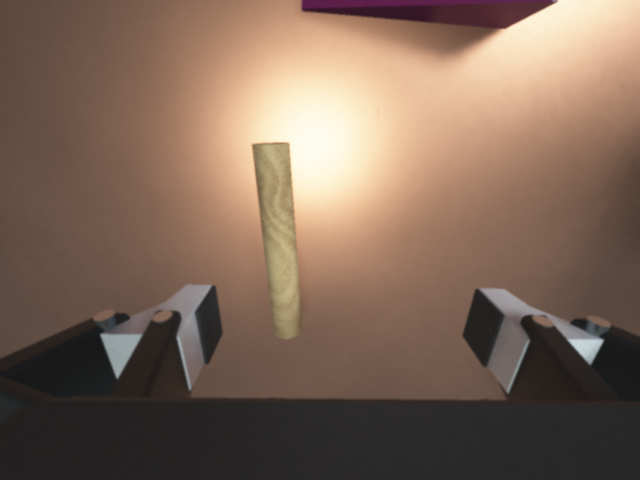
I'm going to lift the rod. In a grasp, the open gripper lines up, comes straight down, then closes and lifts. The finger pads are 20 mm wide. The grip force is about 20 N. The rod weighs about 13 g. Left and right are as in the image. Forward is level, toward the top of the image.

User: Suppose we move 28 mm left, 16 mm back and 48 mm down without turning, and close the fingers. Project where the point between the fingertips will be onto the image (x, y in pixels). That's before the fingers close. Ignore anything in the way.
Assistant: (282, 279)

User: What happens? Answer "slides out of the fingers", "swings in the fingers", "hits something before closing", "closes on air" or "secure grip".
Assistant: secure grip

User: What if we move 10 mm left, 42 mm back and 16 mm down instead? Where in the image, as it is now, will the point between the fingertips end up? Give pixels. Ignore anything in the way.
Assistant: (317, 363)
